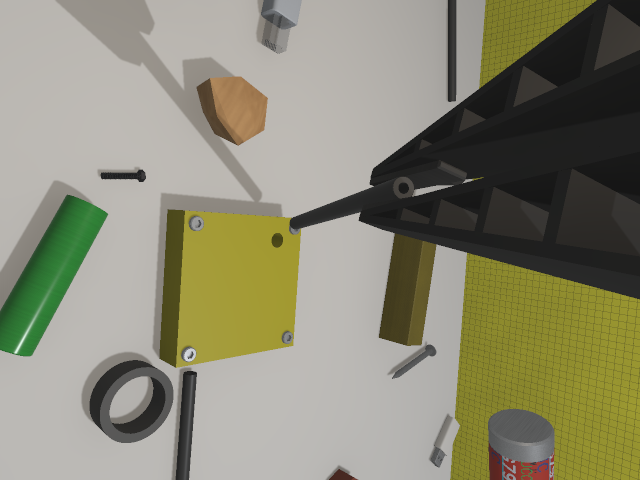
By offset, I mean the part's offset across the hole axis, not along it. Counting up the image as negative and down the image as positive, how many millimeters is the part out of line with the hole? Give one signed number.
-9.7 mm

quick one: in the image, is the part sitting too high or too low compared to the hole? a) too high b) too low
a

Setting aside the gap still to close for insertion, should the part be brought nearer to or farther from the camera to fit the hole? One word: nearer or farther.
nearer

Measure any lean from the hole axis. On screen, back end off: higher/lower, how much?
Higher, 4.8°

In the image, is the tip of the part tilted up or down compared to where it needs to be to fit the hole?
down

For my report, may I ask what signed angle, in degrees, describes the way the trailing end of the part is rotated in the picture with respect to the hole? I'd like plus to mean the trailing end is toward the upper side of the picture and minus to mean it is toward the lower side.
+4.8°

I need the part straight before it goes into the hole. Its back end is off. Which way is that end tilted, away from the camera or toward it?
Toward the camera.

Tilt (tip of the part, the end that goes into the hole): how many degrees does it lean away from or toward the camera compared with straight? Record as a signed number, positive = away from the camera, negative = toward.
28.5°

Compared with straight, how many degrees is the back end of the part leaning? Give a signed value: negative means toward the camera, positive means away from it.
-28.5°
